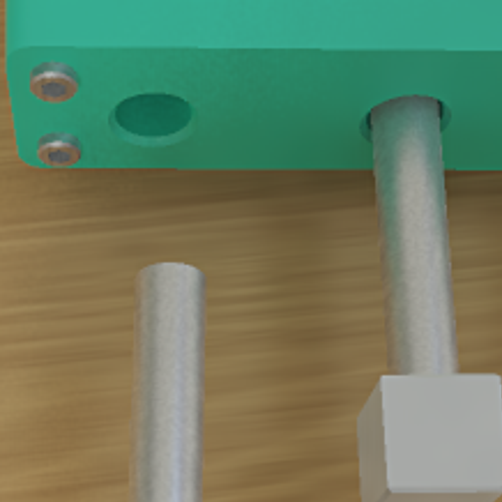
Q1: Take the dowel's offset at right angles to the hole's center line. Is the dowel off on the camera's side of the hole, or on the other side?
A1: the camera's side
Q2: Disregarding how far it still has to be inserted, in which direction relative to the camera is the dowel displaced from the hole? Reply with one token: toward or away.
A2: toward
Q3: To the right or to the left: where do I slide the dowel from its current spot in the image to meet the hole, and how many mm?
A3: To the left, 1.6 mm
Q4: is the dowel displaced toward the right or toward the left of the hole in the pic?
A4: toward the right
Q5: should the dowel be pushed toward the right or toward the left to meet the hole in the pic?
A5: toward the left
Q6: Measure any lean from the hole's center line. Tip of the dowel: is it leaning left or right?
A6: Right.
